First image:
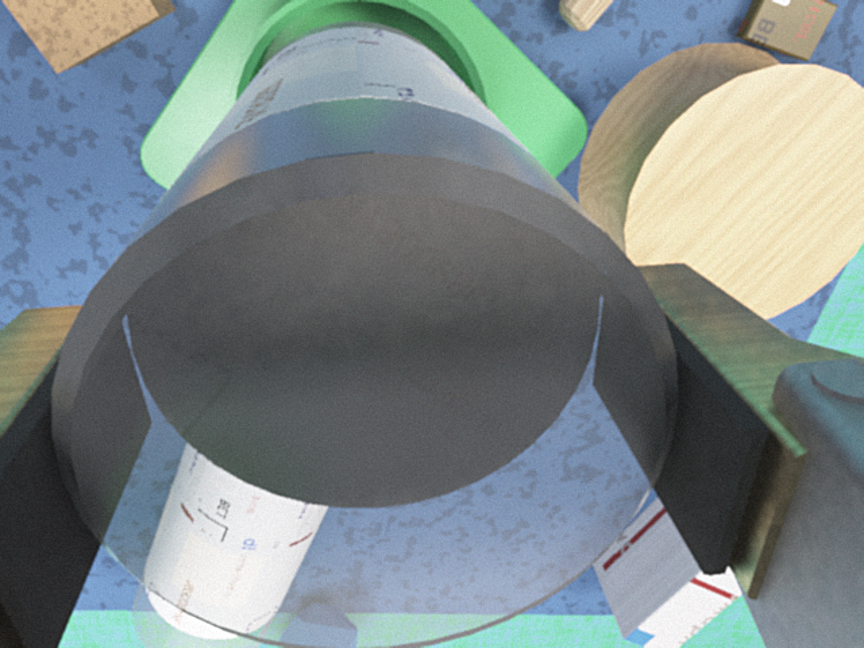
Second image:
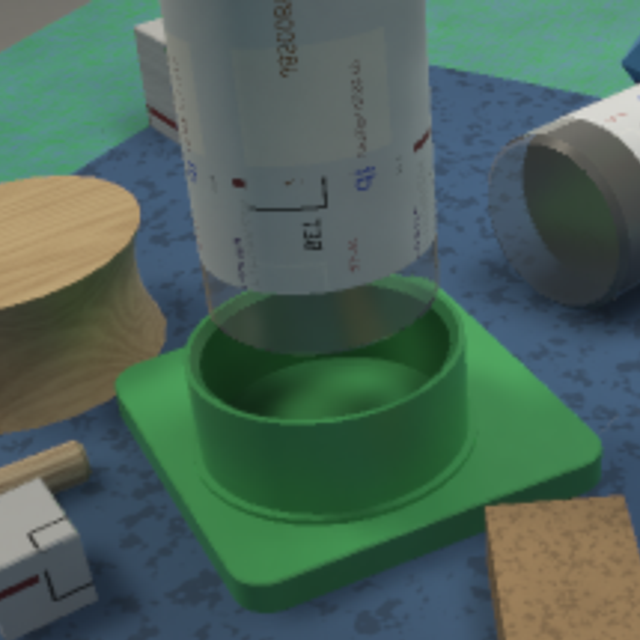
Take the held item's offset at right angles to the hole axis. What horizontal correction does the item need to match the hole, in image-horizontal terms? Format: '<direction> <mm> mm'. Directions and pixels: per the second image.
left 1.3 mm
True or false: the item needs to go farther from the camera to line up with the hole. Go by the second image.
True
